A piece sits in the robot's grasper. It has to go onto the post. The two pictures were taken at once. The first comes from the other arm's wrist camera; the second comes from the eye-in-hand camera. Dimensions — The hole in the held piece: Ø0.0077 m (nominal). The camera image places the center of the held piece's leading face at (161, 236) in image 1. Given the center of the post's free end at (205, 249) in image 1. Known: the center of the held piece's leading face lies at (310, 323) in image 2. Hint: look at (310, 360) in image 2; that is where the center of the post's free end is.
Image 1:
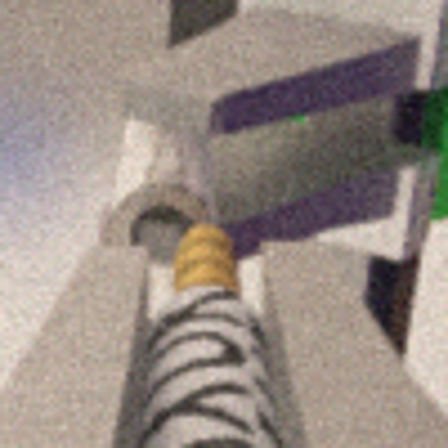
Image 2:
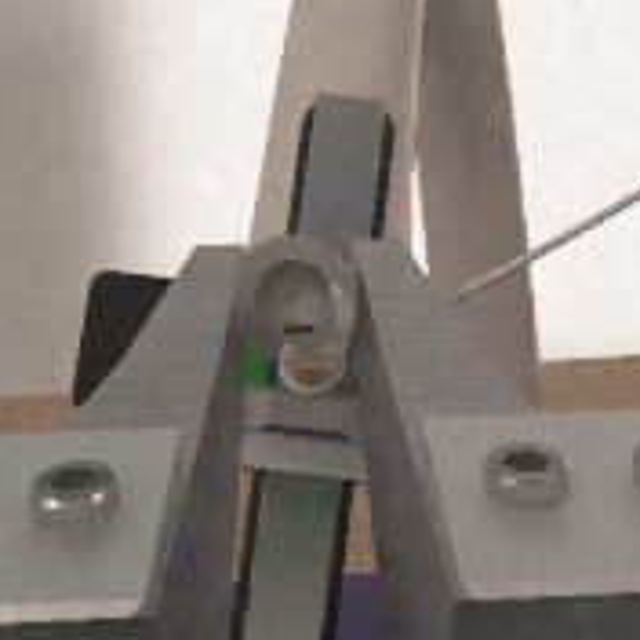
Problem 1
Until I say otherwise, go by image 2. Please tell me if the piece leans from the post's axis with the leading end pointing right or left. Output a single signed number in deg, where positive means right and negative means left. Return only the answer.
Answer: +1

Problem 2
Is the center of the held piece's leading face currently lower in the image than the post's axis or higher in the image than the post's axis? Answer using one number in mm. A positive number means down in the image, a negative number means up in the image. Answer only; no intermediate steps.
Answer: -5.1

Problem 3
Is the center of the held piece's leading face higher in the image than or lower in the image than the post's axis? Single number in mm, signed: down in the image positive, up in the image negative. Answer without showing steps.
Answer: -5.1
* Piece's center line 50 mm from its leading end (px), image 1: (170, 130)
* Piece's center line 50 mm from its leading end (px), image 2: (293, 299)
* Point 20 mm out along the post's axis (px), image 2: (308, 357)
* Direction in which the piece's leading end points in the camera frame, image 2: [-0.02, 0.26, 0.96]
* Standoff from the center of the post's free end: 3.4 mm
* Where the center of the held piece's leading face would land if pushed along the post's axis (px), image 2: (310, 324)
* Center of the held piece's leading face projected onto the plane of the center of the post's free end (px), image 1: (161, 245)
